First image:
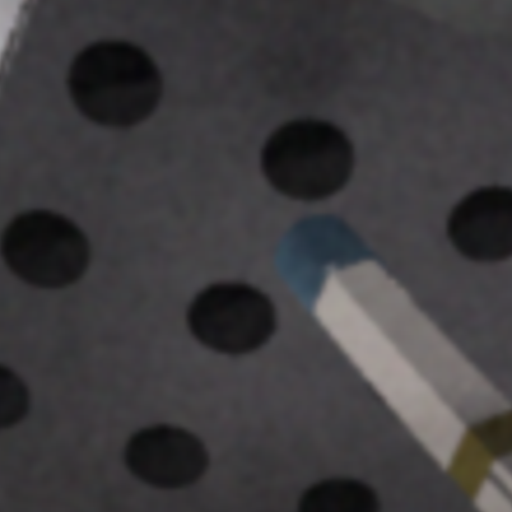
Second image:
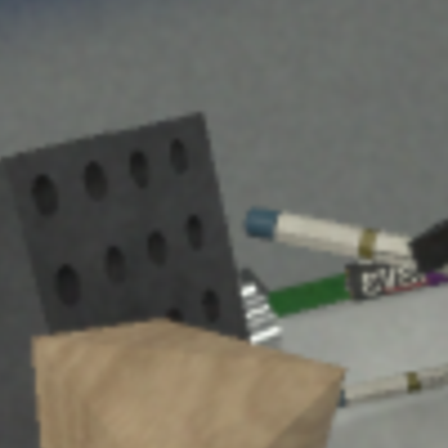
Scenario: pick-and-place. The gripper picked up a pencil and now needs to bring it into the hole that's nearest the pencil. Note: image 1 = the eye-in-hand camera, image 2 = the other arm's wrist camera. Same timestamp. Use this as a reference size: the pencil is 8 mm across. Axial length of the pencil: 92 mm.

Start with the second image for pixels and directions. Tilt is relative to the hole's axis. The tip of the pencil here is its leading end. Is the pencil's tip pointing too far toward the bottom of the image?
No
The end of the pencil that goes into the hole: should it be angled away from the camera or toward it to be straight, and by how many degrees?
Away from the camera, 8.2°
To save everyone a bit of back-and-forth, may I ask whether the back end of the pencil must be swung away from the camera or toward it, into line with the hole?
Toward
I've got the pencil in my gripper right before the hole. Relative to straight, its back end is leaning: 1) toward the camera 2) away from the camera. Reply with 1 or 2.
2
